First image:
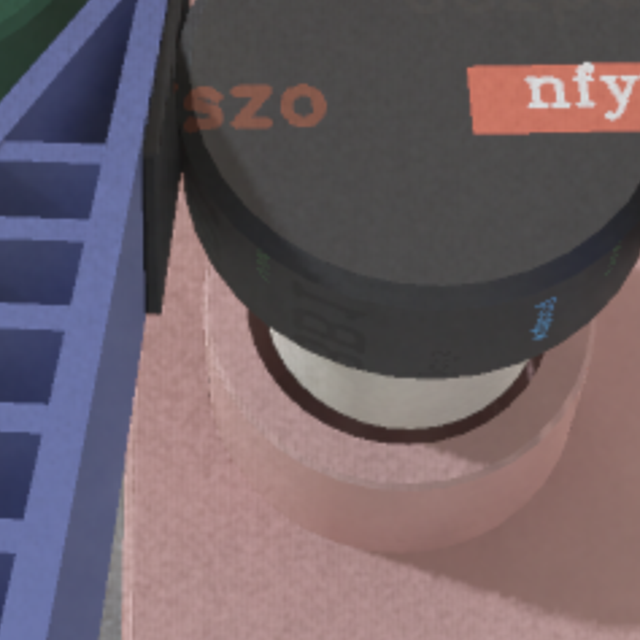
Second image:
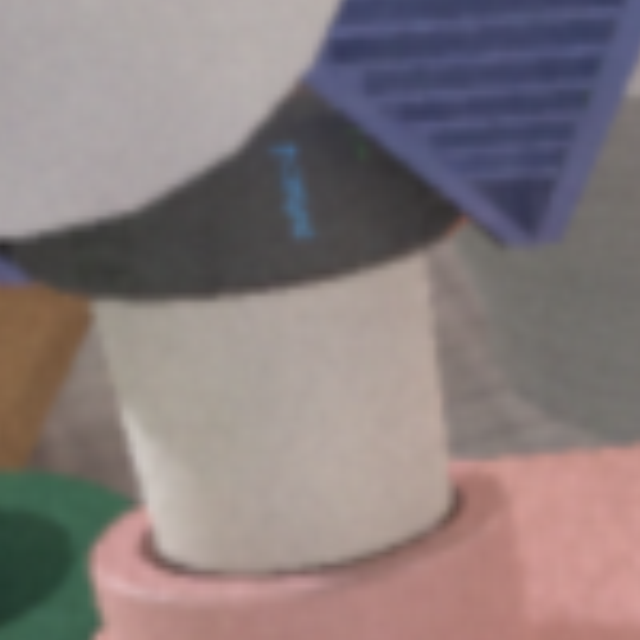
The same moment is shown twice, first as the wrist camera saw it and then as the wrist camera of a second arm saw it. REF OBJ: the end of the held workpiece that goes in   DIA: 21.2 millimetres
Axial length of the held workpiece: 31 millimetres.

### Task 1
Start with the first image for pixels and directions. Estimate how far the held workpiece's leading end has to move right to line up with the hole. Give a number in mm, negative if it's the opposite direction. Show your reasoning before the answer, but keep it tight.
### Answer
Leading end at [402, 296], hole at [398, 297]
Gap along the axis ≈ 0.2 mm
Pushed straight in, it lands at [402, 297]
Its miss has a component of 3.7 px right
Scale that way ≈ 14.08 px/mm
Offset = 3.7 / 14.08 = 0.3 mm
=> -0.3
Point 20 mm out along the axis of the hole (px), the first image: [412, 159]
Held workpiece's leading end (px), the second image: [305, 517]
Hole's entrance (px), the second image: [302, 520]
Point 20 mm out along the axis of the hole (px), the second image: [248, 235]
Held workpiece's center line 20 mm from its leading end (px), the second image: [250, 232]
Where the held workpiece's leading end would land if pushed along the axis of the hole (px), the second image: [306, 520]
